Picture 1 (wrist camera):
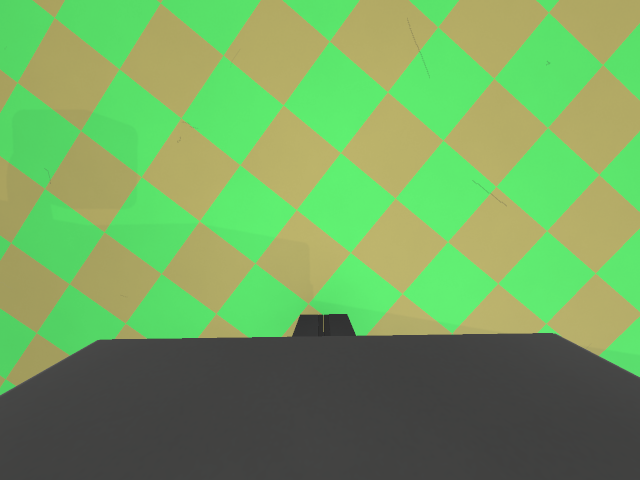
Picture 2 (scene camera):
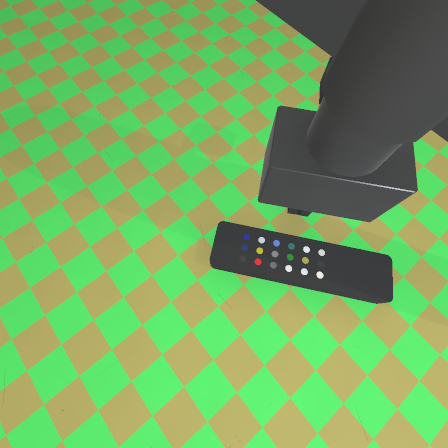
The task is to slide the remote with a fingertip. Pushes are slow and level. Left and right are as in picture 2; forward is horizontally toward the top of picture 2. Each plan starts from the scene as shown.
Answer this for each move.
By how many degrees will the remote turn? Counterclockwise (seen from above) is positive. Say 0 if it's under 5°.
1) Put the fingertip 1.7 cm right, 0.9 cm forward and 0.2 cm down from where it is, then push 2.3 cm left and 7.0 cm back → 0
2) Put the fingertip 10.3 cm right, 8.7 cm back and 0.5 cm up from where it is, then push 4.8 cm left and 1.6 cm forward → 0
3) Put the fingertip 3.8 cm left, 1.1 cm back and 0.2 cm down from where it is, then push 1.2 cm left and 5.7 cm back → 25
